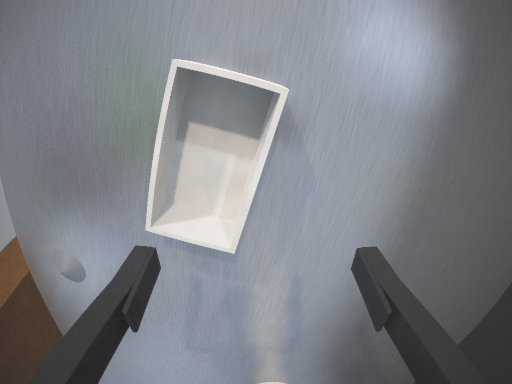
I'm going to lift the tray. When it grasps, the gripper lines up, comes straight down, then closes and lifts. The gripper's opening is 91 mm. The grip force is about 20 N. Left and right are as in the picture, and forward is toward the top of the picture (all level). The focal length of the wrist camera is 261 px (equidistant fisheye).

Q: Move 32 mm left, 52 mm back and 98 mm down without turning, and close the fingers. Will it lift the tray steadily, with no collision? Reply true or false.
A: false
